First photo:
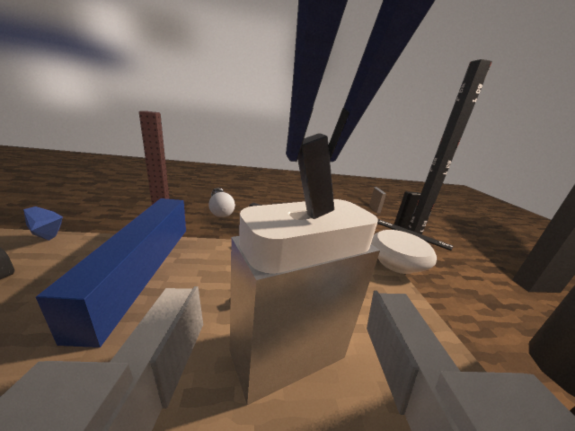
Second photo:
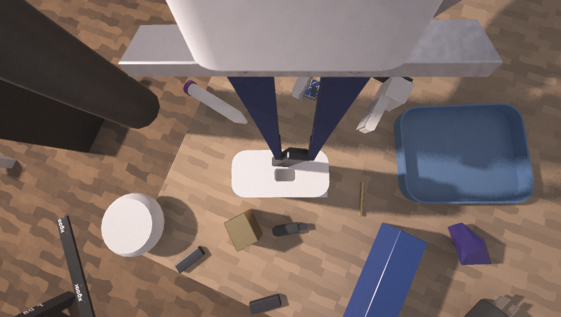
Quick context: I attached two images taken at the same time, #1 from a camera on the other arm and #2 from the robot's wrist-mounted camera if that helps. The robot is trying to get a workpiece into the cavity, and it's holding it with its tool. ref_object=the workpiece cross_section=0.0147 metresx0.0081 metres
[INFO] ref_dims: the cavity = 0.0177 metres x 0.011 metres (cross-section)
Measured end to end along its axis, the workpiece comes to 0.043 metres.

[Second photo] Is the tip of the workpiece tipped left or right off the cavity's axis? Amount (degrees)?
20.2° left
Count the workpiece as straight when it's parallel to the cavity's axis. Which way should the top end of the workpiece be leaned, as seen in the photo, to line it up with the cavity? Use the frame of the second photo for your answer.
Left
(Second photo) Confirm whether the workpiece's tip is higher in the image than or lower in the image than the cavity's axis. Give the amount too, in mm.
10.6 mm higher
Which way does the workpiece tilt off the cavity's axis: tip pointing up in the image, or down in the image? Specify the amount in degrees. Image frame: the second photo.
0.8° down
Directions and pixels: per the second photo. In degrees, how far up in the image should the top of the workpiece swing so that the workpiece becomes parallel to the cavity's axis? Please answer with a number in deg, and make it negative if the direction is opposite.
-0.8
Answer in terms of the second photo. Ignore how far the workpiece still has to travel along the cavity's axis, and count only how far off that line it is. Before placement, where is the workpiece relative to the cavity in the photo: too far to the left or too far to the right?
It's too far to the left.
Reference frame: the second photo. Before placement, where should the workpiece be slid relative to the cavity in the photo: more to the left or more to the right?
It should be slid more to the right.
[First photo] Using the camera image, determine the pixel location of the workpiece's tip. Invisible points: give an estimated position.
[321, 212]
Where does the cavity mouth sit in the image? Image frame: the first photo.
[304, 214]
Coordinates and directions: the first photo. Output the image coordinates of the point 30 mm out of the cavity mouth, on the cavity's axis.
[311, 165]
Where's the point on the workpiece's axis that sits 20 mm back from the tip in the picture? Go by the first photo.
[316, 181]
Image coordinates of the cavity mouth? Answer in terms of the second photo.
[285, 174]
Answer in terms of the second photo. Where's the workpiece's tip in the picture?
[280, 162]
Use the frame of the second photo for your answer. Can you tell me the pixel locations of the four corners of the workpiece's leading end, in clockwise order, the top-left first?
[272, 157], [287, 158], [287, 166], [272, 165]
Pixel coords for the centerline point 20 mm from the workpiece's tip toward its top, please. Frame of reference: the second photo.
[287, 158]
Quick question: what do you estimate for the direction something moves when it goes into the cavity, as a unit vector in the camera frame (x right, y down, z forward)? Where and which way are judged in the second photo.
[0.07, 0.12, 0.99]
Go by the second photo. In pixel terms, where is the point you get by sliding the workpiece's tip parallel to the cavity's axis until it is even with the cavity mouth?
[280, 162]
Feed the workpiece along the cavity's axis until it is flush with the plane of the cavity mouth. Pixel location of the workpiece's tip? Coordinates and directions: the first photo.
[319, 221]
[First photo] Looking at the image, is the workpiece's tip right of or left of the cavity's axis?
Right
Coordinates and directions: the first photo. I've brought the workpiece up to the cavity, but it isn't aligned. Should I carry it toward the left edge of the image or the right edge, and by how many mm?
The left edge, 9.6 mm
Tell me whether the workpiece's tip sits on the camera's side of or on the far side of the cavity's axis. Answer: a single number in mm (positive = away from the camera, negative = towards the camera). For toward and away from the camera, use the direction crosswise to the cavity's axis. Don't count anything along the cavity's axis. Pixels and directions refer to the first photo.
-6.0
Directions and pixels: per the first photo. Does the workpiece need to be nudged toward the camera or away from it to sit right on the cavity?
Away from it
